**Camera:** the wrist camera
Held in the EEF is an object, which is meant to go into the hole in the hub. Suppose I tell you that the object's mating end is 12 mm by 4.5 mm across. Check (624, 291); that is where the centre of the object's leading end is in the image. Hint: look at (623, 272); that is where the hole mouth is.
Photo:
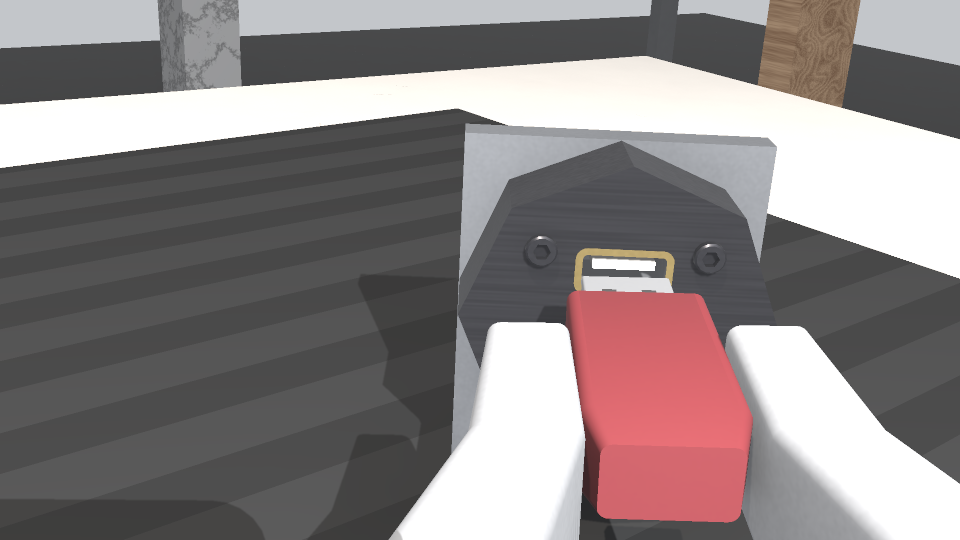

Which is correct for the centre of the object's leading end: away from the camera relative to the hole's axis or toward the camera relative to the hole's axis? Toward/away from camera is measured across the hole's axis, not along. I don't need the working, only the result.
Toward
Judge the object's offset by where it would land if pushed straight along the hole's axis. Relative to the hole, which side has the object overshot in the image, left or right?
Left
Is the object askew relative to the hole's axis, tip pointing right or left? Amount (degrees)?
Right, 2°
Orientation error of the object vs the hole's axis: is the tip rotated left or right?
Right
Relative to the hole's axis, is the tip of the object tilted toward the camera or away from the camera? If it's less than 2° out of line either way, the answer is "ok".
ok
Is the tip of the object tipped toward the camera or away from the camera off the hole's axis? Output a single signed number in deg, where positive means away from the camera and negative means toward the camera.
1
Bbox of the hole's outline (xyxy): [580, 254, 667, 290]
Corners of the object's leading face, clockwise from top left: (581, 275), (669, 277), (666, 307), (580, 305)
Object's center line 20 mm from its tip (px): (639, 355)
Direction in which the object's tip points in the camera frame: [0.03, -0.37, 0.93]
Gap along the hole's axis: 14.1 mm
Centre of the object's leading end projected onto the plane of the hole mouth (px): (612, 255)
